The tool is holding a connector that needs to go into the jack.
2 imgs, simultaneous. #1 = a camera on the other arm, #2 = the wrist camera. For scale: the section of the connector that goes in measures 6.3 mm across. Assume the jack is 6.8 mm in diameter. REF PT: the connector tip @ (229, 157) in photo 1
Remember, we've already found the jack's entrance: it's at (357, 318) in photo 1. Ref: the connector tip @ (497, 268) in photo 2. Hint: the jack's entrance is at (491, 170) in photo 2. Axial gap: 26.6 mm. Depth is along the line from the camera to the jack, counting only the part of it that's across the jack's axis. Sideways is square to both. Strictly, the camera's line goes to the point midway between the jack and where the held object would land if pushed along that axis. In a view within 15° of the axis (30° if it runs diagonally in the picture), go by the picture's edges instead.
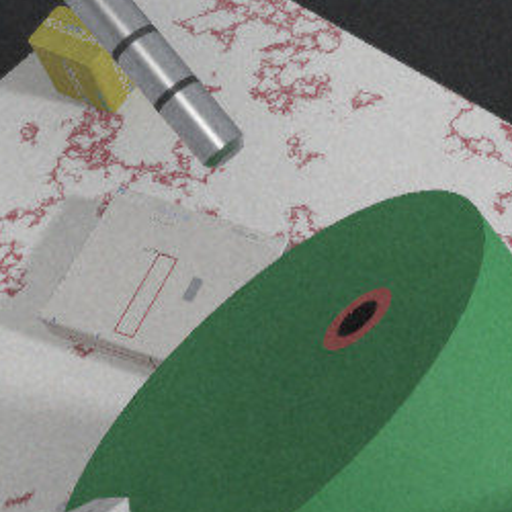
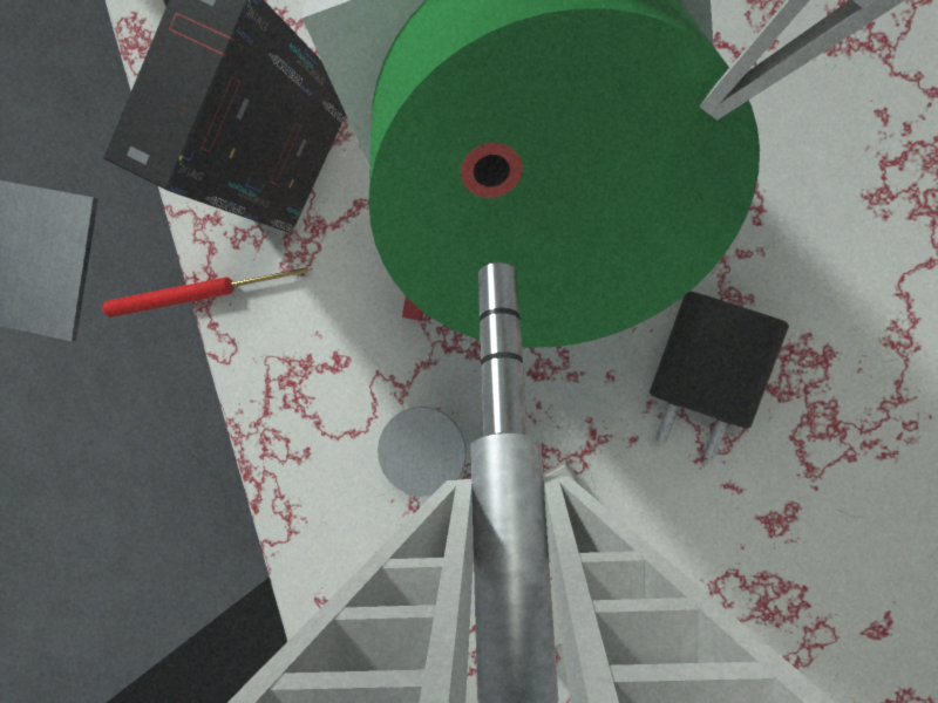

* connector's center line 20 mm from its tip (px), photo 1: (119, 25)
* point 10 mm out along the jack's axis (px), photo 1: (309, 265)
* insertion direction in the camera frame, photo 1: [0.56, 0.69, 0.47]
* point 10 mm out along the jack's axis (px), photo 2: (497, 201)
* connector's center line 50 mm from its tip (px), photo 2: (512, 588)
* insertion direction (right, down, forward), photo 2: [-0.07, -0.71, 0.70]
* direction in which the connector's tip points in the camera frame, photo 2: [-0.02, -0.90, 0.43]
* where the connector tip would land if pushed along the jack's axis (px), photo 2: (482, 180)
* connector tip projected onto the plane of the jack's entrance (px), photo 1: (362, 306)
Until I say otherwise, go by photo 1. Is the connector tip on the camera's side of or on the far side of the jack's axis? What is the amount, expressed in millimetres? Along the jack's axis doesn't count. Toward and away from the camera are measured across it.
far side, 2.0 mm
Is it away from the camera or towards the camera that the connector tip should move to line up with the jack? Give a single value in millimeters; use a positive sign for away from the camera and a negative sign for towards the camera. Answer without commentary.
-2.0
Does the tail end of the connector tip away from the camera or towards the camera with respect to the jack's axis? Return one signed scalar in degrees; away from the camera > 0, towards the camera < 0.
19
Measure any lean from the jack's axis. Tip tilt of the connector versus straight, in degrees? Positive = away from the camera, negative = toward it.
-19°
